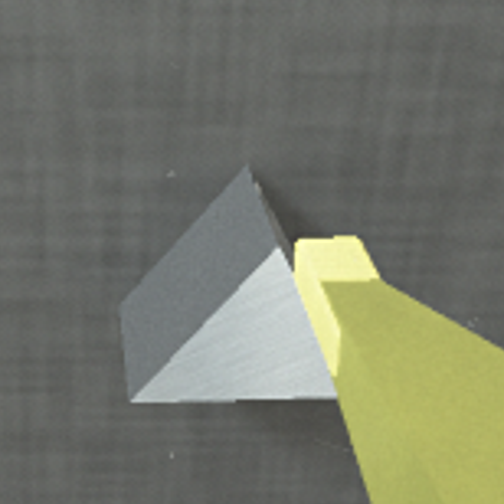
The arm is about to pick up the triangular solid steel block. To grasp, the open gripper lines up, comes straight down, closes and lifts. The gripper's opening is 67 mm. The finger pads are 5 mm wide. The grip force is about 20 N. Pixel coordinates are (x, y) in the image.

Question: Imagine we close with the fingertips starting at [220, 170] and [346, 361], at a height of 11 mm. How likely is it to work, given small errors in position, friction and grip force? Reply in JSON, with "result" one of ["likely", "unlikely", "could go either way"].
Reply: {"result": "likely"}
